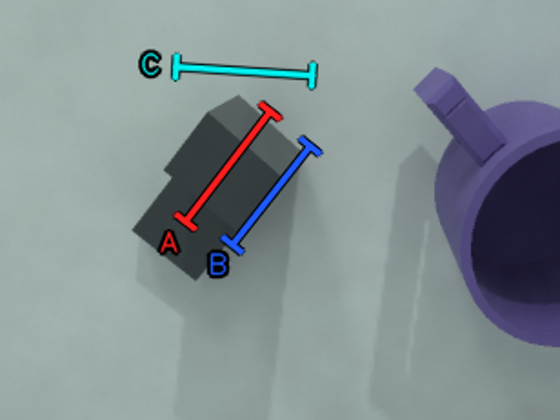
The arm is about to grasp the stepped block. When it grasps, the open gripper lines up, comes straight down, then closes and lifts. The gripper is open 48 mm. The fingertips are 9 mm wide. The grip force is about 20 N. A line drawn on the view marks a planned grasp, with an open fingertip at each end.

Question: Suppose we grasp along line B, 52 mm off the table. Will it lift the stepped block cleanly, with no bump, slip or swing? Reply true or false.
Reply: true
